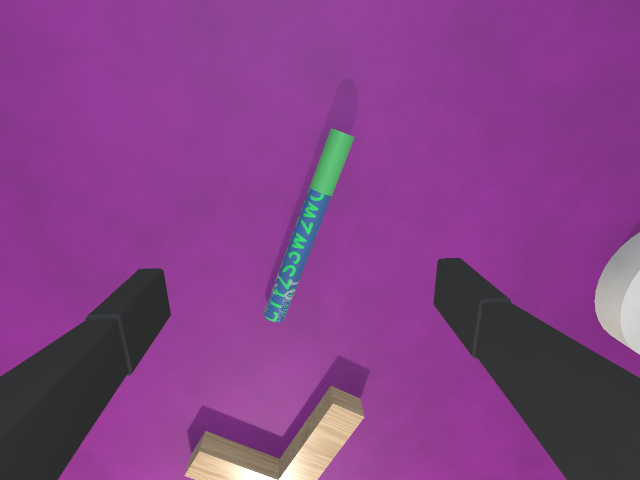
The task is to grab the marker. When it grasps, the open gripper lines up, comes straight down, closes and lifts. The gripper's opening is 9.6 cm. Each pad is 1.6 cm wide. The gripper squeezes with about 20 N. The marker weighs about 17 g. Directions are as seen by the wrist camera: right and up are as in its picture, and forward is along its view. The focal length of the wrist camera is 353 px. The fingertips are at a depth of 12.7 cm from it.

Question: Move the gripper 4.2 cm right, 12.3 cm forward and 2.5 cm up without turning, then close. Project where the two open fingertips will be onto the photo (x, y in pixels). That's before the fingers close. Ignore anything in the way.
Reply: (303, 230) and (438, 226)

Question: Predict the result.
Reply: A finger hits the marker on the way in.

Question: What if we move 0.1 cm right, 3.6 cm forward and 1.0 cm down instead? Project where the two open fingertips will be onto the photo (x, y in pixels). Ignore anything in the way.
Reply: (203, 303) and (412, 295)

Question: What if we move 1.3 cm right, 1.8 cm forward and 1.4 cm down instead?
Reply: (219, 321) and (452, 311)

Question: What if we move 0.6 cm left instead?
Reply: (150, 292) and (418, 282)

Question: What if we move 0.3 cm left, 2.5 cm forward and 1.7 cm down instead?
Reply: (186, 323) and (409, 314)

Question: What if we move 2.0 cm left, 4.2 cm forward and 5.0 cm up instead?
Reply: (163, 174) and (365, 169)

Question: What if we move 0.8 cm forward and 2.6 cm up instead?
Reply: (177, 220) and (428, 213)

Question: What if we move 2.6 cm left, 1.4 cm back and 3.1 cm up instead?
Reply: (66, 202) and (369, 194)

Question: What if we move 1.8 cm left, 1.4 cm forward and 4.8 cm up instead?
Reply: (138, 164) and (380, 159)
